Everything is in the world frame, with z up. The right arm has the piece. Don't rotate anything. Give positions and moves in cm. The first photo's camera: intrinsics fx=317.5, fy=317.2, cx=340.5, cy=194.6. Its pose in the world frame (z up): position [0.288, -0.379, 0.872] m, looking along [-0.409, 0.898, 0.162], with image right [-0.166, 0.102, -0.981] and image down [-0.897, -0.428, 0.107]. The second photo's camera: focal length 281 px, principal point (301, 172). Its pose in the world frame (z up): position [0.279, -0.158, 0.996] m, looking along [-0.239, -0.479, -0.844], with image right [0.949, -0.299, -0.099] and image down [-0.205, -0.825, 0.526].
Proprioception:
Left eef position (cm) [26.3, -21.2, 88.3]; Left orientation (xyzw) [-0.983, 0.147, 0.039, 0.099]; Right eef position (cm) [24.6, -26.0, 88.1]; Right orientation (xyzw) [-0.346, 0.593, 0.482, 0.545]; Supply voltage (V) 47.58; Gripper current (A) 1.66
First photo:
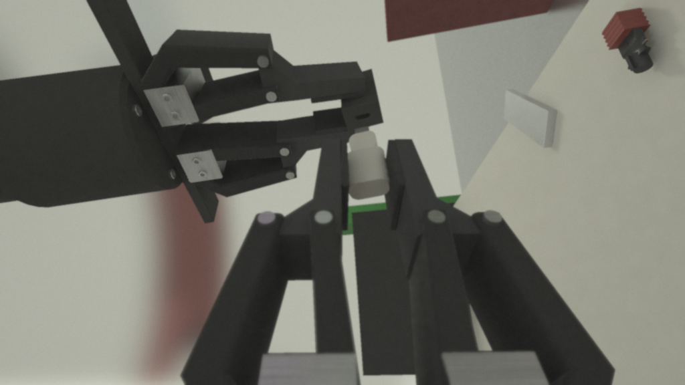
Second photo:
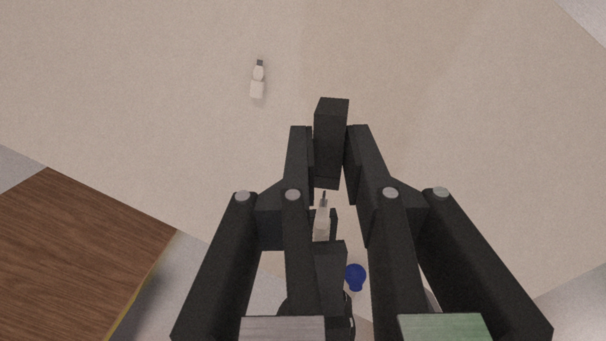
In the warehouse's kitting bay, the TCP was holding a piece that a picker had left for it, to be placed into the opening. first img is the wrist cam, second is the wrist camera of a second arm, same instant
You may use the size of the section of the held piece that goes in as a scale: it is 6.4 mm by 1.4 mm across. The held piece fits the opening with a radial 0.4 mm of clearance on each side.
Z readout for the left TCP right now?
88.3
